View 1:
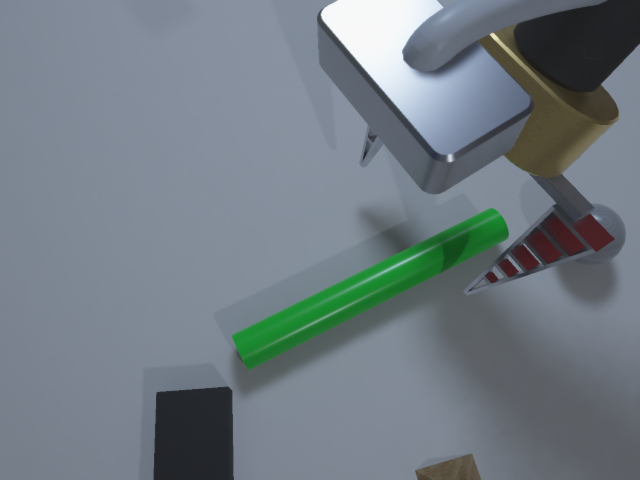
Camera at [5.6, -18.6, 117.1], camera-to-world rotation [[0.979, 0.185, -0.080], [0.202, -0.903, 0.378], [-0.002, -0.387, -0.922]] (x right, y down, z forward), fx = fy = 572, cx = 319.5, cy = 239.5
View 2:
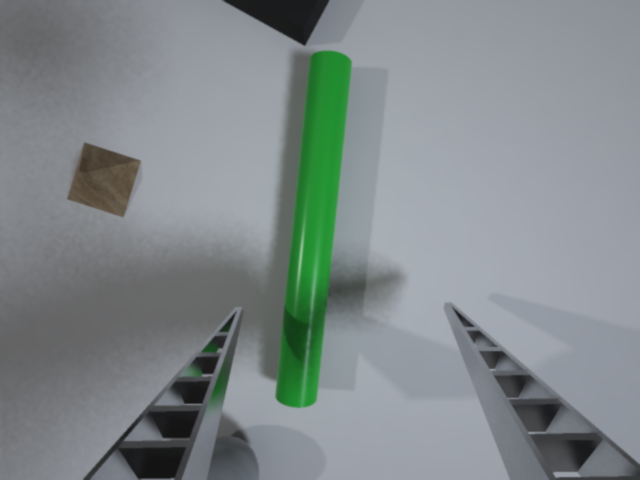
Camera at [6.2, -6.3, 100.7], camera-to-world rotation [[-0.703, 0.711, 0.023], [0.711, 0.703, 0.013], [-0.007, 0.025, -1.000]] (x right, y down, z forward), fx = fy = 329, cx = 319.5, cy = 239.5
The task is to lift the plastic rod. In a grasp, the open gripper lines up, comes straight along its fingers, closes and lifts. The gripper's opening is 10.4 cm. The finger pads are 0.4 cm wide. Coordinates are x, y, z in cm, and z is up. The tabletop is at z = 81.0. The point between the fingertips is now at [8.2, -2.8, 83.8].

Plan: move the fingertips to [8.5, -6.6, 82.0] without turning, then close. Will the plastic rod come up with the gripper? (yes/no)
yes

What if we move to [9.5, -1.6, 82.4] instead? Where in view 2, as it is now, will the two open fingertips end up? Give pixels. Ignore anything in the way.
[247, 334] and [433, 330]

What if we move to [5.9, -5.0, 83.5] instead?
[244, 247] and [443, 242]

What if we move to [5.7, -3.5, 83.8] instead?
[266, 265] and [469, 261]

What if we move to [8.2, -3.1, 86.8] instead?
[220, 320] and [464, 315]

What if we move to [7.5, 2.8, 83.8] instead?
[330, 374] and [531, 371]
